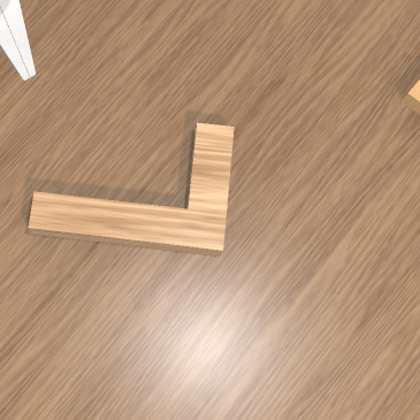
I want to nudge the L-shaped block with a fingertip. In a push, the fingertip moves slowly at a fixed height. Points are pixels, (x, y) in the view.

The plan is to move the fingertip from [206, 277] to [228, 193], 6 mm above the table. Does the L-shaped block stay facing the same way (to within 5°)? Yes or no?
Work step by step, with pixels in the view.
In the view, it goes mostly up.
The center of mass is at [154, 206].
The push's line passes right of the center of mass.
Pushing up, right of the center of mass, turns it counterclockwise.
Answer: No
